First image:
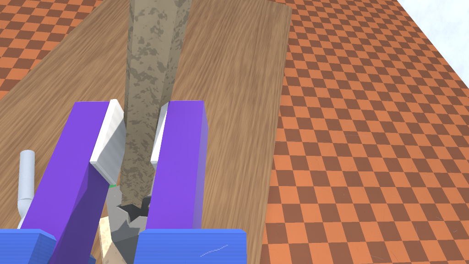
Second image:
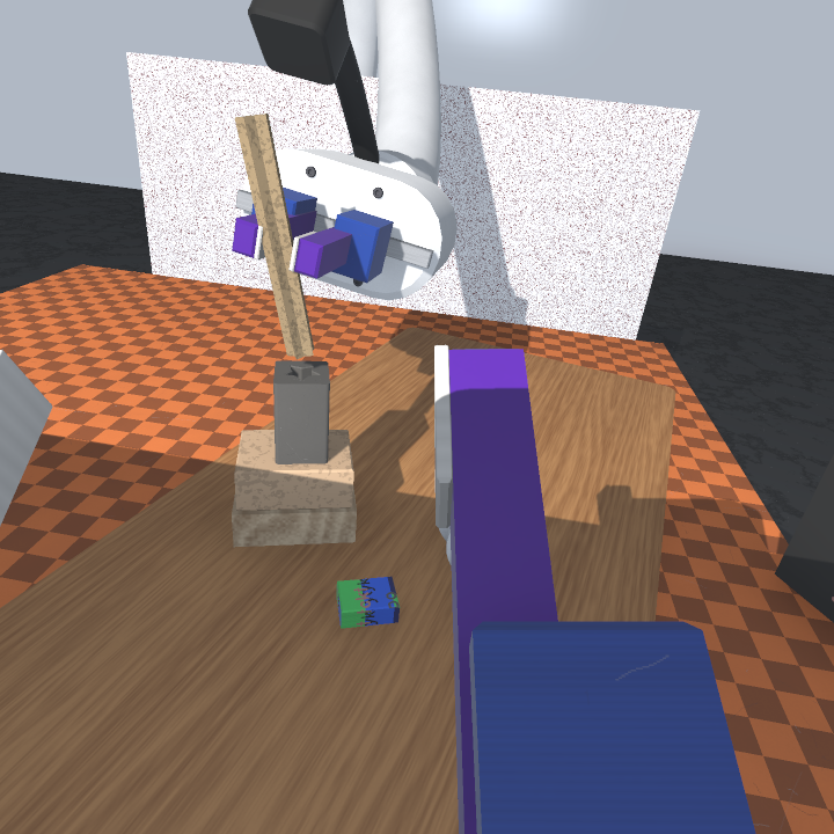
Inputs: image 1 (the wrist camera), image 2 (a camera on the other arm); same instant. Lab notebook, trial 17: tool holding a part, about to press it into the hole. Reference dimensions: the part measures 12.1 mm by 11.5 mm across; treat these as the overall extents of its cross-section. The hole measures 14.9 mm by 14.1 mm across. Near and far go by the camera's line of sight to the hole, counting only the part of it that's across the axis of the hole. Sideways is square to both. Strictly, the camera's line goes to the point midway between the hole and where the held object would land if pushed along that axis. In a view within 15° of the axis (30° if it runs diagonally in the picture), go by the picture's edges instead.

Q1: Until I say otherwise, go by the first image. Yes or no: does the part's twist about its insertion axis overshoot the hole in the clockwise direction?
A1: Yes
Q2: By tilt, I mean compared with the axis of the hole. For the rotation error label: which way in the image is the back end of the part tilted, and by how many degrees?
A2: Right, 11°
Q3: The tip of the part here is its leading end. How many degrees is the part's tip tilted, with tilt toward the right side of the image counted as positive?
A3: -11°
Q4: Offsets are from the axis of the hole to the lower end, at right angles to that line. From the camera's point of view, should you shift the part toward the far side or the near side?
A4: The near side
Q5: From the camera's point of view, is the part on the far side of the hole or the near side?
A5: The far side
